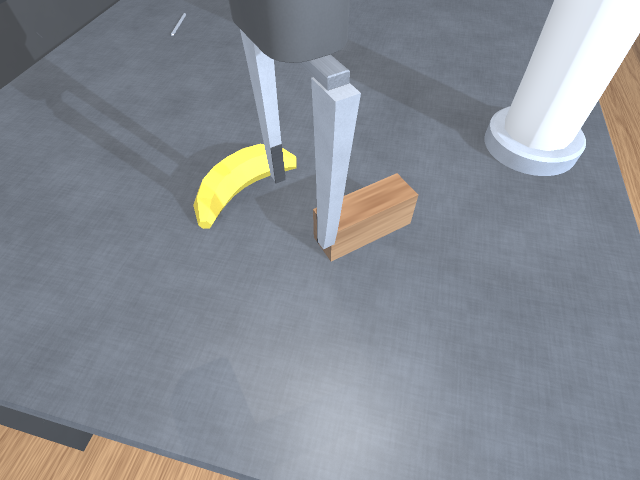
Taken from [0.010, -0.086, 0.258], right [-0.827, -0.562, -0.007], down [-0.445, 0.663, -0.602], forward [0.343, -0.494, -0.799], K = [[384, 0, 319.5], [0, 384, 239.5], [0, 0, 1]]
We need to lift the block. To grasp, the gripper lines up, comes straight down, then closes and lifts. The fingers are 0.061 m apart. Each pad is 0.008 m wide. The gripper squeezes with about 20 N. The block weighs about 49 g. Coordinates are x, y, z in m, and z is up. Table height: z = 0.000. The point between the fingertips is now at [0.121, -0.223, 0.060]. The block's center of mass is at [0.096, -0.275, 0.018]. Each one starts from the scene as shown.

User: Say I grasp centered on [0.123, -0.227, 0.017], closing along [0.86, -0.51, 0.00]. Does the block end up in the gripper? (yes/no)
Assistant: no

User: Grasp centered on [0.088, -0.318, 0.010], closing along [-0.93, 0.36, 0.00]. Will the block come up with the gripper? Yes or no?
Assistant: No

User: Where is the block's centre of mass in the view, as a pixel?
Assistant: [364, 216]

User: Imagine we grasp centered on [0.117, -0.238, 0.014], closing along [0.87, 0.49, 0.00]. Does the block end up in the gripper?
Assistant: No.

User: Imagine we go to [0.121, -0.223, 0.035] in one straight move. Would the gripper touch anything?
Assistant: No.

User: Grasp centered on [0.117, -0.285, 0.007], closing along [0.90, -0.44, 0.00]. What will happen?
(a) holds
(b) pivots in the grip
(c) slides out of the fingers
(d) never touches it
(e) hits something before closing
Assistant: e
